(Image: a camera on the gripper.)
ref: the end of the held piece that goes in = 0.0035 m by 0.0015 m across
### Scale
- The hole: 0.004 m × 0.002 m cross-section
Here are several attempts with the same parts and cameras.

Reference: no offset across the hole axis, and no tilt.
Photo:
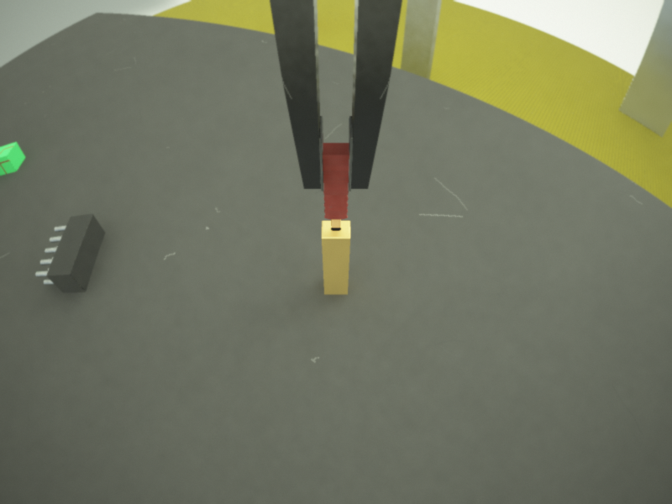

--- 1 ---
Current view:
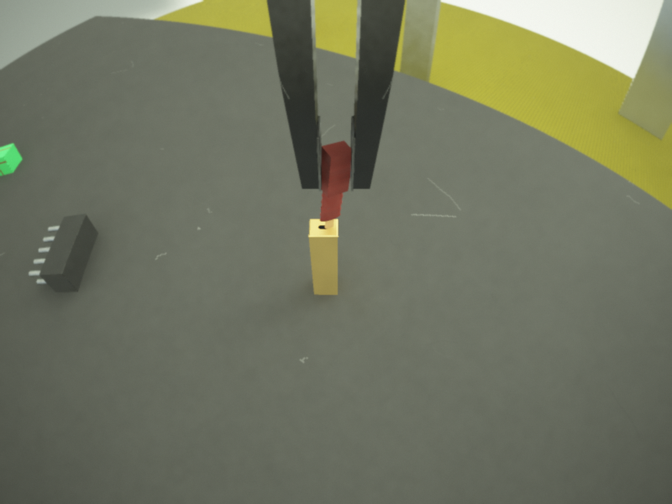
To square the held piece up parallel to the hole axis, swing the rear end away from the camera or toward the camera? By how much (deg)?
0 degrees

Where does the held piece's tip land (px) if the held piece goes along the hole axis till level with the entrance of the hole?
(329, 227)

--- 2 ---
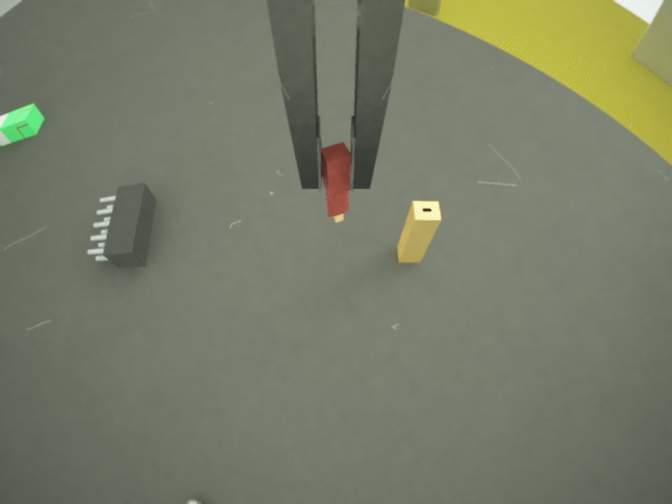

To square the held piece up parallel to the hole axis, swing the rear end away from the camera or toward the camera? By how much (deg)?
4 degrees toward

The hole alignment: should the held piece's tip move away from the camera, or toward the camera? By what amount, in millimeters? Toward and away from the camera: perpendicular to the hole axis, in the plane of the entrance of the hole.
14 mm away

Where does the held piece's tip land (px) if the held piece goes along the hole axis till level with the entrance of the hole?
(338, 221)

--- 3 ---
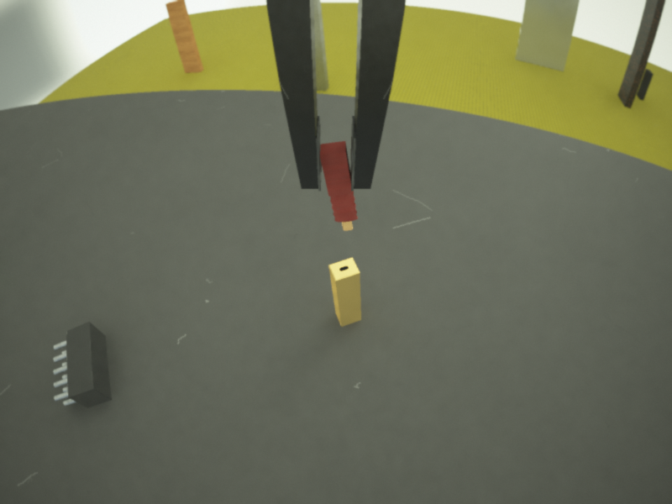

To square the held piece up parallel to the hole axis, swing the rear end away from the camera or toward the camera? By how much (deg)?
2 degrees toward

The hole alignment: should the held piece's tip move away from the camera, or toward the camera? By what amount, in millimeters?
1 mm toward

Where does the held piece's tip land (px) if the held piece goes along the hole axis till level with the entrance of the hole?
(350, 265)

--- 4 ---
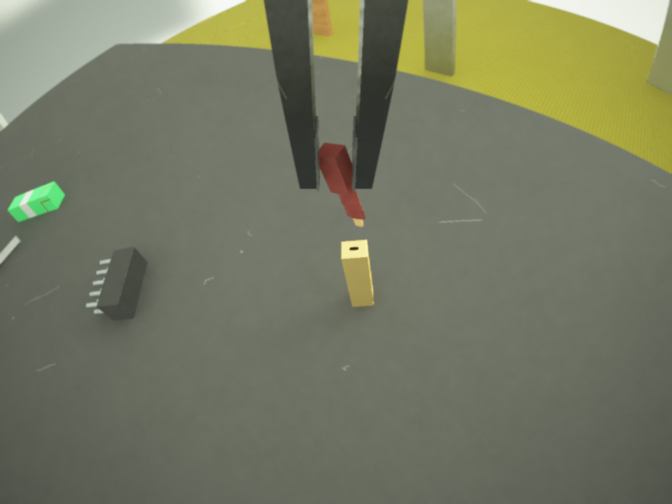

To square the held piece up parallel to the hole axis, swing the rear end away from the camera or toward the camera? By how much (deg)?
1 degree toward

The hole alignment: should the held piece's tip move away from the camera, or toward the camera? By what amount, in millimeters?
2 mm away

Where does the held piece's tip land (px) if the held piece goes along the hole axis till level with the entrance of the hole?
(363, 250)

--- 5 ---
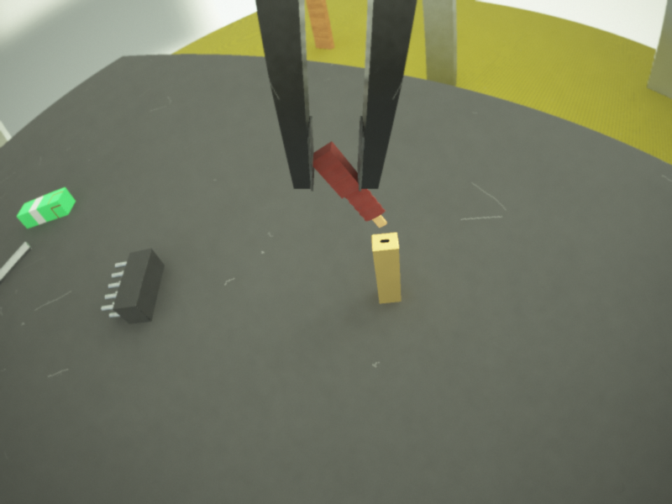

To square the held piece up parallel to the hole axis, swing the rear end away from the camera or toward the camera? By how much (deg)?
7 degrees toward

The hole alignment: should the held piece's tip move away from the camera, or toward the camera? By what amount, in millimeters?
7 mm away

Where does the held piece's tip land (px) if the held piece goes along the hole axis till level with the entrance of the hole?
(385, 255)

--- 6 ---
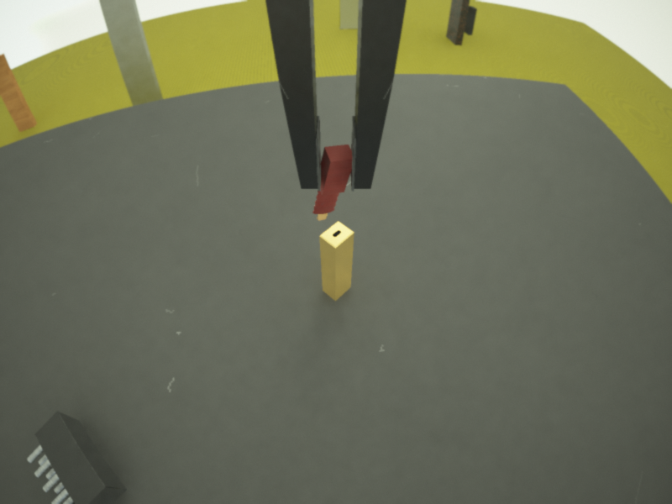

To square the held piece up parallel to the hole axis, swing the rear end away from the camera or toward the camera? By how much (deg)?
8 degrees away

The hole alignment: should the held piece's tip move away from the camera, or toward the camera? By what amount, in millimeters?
1 mm toward

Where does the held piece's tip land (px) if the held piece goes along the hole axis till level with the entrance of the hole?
(322, 231)

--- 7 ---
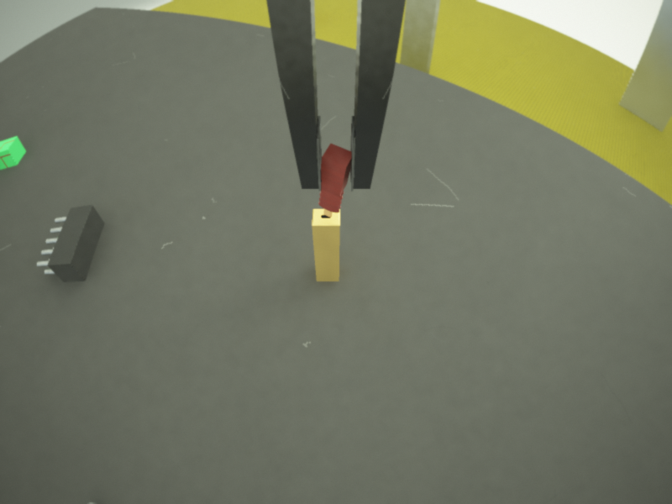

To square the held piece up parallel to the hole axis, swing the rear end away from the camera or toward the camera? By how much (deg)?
12 degrees away

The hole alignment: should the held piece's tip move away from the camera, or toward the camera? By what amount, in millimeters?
1 mm away

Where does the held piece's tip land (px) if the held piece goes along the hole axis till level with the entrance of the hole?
(327, 219)
